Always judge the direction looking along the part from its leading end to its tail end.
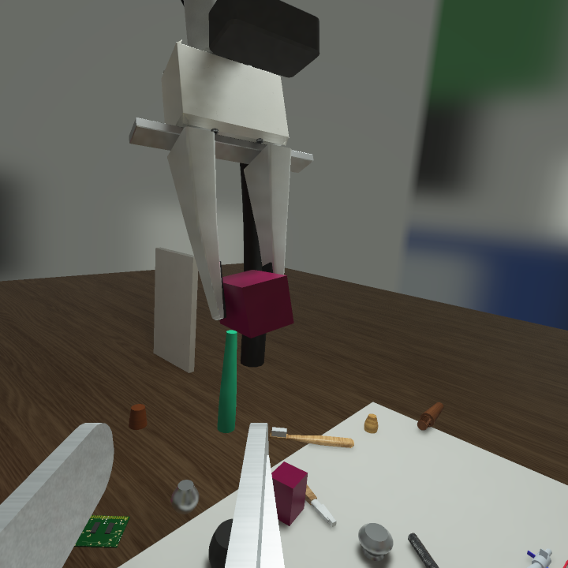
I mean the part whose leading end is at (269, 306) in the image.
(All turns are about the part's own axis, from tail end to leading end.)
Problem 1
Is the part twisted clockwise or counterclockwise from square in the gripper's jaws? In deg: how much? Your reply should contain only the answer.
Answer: Counterclockwise, 13°
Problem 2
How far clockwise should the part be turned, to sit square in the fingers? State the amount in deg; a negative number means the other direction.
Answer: 13
